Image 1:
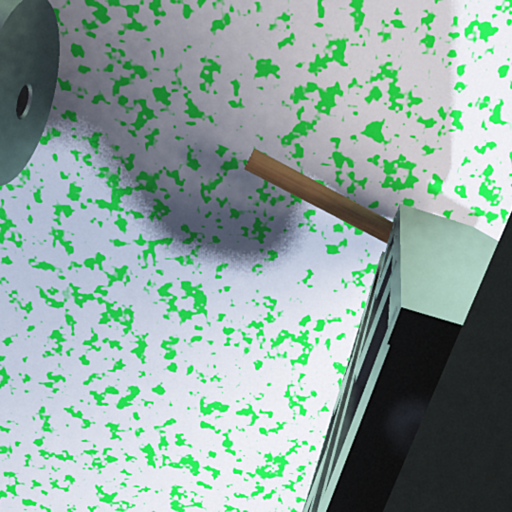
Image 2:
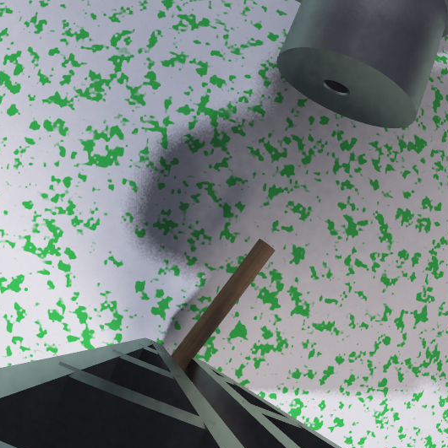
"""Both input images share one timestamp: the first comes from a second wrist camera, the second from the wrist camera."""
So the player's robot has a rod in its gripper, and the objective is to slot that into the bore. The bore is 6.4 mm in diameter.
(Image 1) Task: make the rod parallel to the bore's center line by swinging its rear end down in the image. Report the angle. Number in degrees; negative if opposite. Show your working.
Tip at (249, 158)
30 mm back along its center line: (370, 222)
If it were straight, that would be at (383, 197)
The difference has a component of 27.7 px down in the image
At about 4.5 px/mm, that's 27.7 / 4.5 = 6.2 mm
Its rear end leans asin(6.2 / 30) = 12° that way, so its tip points up in the image
Answer: -12
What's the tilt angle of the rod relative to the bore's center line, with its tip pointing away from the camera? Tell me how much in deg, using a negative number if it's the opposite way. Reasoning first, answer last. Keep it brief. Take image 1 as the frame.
If it were straight, the rod would be seen about 88° from end-on
It's seen about 92° from end-on
Its rear end leans 92 - 88 = 4° farther from the camera, so its tip points closer to the camera
Answer: -4
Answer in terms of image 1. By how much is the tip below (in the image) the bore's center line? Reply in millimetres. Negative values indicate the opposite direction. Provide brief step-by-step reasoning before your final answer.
Tip at (249, 158), bore at (24, 101)
Gap along the axis ≈ 44.2 mm
Pushed straight in, it lands at (32, 95)
Its miss has a component of 8.0 px up in the image
Scale that way ≈ 5.07 px/mm
Offset = 8.0 / 5.07 = 1.6 mm
Answer: -1.6
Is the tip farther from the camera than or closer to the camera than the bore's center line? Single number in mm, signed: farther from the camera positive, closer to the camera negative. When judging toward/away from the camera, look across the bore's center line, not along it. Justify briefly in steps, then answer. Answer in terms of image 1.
Image 1: tip at (249, 158), bore at (24, 101)
Image 2: tip at (267, 244), bore at (336, 87)
Let g be the gap along the axis, d the offset away from image 1's camera, and s the offset downward in image 1
s ≈ -1.6 mm
In image 1 it looks 43.0 mm out along the axis: 0.95 g + 0.32 d = 43.0
In image 2 it looks -0.5 mm across the axis (right is positive): -0.54 d - 0.84 s = -0.5
Solving: g = 44.1 mm, d = 3.4 mm
Answer: 3.4
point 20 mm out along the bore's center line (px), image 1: (128, 131)
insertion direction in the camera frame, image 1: [-0.95, -0.26, -0.19]
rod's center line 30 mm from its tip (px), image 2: (195, 339)
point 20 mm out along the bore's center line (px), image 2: (308, 155)
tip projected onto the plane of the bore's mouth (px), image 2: (332, 91)
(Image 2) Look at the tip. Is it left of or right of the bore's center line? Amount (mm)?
left, 0.5 mm
